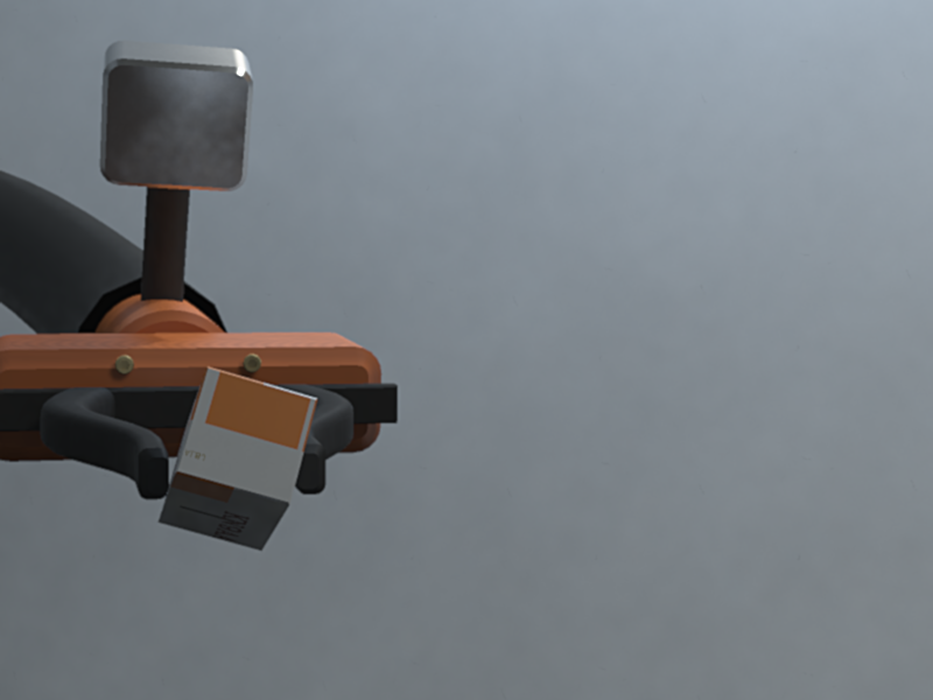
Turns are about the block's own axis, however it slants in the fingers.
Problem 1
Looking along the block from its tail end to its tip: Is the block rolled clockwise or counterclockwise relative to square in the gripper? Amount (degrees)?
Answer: Counterclockwise, 17.9°
